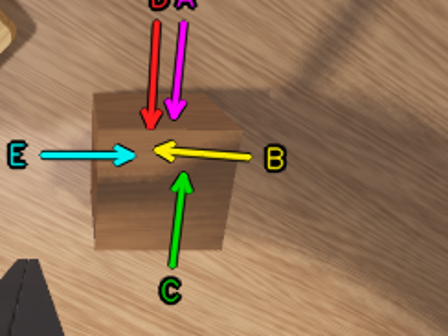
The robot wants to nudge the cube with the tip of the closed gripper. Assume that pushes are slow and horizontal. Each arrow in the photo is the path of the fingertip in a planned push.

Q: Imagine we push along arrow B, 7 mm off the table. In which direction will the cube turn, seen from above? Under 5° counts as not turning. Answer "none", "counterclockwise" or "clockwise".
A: none
